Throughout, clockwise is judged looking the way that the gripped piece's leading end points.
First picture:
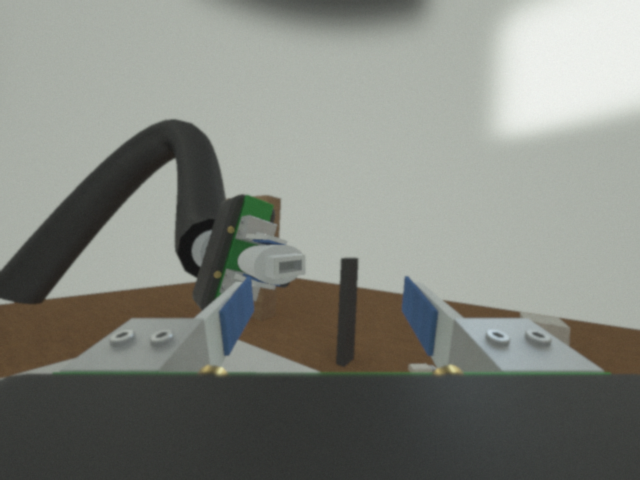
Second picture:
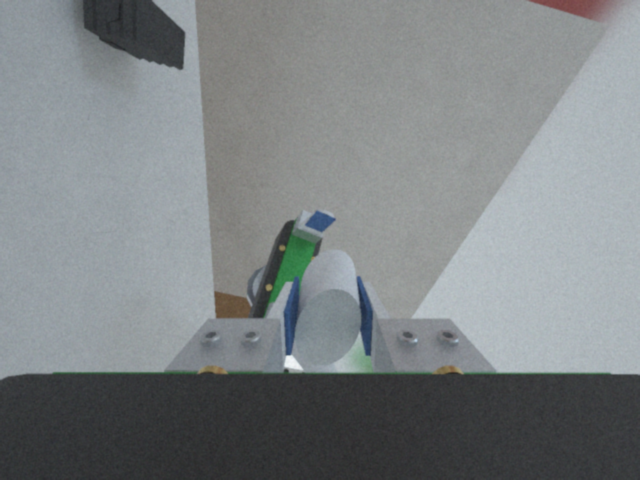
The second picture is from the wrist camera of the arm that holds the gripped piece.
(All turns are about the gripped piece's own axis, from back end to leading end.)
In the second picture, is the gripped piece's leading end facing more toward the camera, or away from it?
away
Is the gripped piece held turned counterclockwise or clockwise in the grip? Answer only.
clockwise
